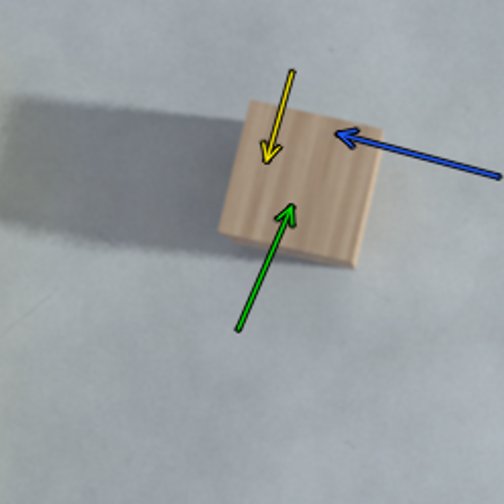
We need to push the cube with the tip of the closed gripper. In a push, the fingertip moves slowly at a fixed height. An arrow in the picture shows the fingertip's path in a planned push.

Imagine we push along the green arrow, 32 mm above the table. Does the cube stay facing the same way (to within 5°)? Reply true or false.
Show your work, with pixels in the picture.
The push goes from (238, 329) to (291, 207).
In the picture, it goes mostly up.
The center of mass is at (304, 188). Projected to the push's height, it's at (302, 183).
The push's line passes through the center of mass.
Pushing up, through the center of mass, slides it with almost no turn.
Answer: true
